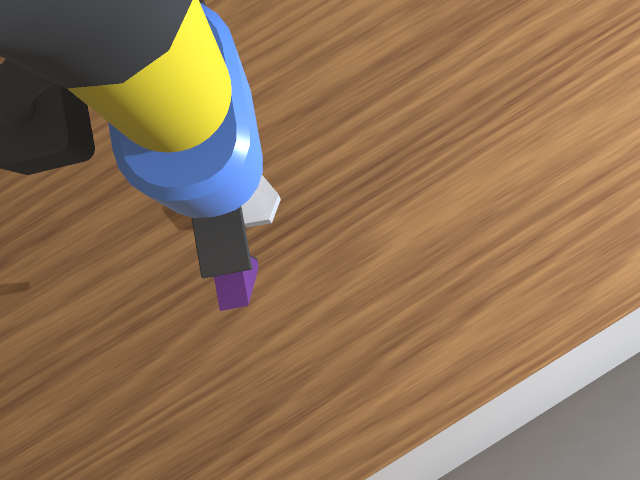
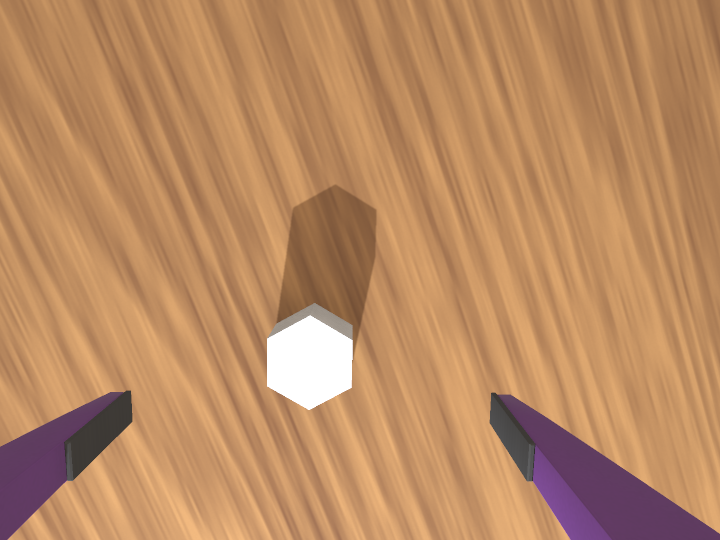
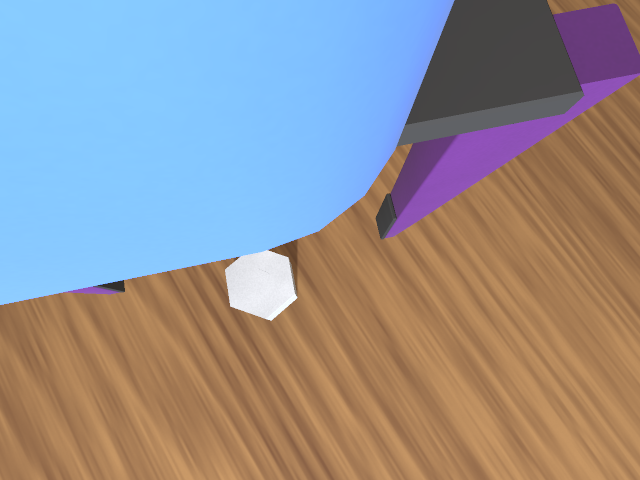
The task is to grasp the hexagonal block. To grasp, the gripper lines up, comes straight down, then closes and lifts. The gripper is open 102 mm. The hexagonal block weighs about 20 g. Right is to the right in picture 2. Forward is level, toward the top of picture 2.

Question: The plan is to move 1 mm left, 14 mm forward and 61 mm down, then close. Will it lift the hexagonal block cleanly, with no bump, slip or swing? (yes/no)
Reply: no

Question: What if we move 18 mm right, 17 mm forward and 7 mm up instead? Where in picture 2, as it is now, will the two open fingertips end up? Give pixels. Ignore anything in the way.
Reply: (185, 356) and (566, 359)

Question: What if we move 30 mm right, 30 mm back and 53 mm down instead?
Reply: (273, 421) and (522, 422)
